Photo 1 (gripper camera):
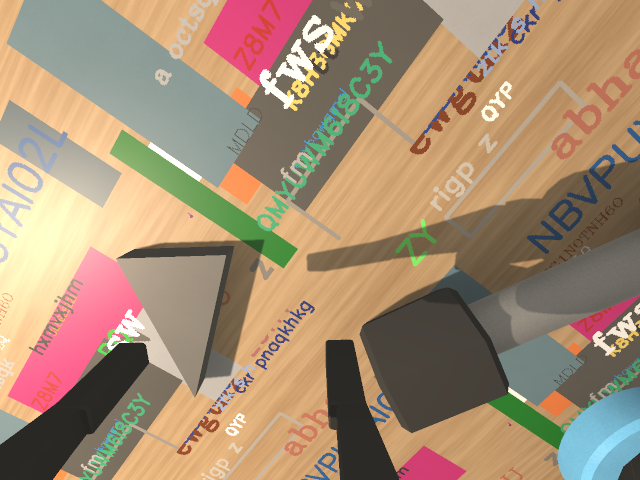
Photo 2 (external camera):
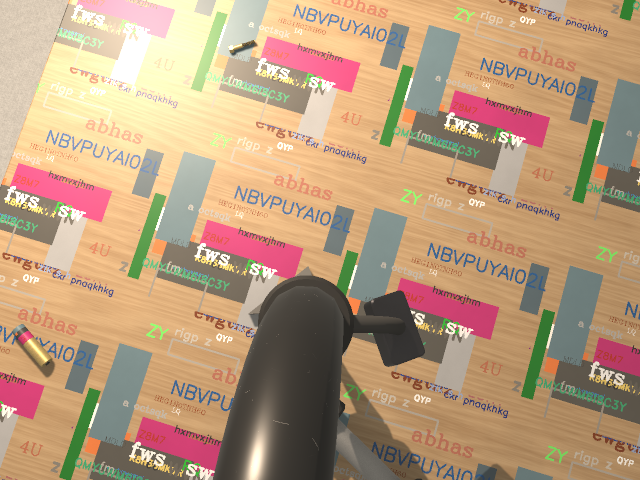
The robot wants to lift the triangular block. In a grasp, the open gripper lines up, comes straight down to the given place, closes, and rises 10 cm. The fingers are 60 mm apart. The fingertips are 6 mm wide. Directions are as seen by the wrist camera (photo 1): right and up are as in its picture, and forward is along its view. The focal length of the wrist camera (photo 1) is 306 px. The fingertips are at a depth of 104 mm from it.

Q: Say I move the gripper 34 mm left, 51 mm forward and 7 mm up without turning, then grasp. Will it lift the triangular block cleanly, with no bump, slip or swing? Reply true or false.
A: true
